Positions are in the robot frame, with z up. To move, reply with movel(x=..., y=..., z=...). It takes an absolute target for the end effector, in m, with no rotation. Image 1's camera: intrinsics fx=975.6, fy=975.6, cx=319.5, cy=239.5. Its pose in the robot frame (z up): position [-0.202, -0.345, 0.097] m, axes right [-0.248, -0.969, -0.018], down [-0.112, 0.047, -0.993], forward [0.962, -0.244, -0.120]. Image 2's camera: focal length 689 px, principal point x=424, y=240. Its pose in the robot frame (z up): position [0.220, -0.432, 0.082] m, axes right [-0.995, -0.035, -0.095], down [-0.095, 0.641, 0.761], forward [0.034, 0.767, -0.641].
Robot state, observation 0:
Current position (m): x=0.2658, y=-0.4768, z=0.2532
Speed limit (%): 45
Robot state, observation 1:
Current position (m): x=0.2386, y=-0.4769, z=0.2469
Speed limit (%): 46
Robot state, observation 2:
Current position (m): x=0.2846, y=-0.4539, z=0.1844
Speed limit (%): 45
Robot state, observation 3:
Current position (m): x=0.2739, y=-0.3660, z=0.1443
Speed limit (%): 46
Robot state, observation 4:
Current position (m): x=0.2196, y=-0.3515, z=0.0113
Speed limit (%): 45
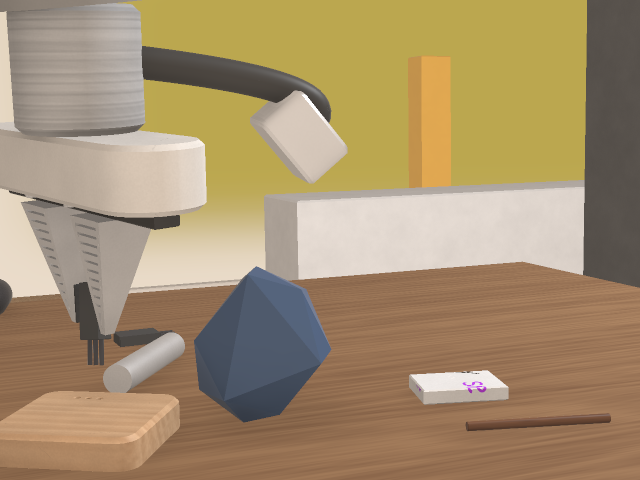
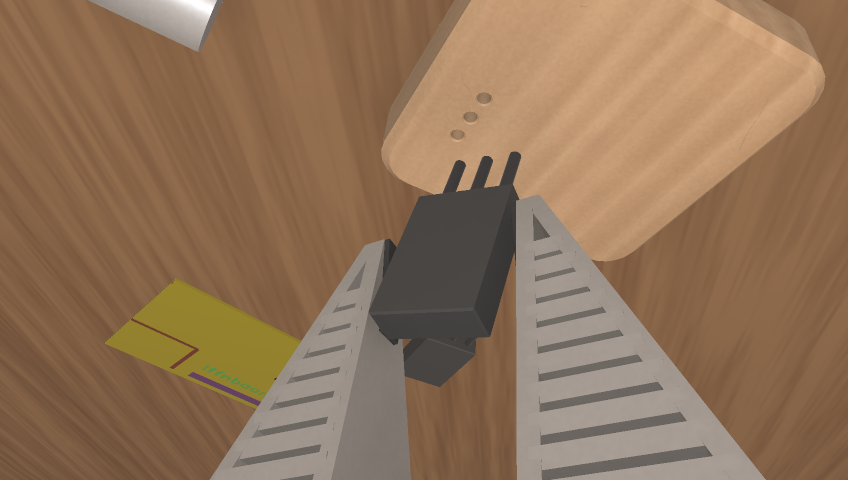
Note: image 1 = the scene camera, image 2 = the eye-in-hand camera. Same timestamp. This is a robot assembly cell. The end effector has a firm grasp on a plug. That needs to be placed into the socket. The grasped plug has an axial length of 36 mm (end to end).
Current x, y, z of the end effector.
x=0.2196, y=-0.3515, z=0.0113
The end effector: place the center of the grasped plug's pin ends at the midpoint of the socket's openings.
movel(x=0.2229, y=-0.3478, z=-0.0037)
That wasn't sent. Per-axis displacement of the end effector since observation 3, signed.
x=-0.0543, y=0.0145, z=-0.1330
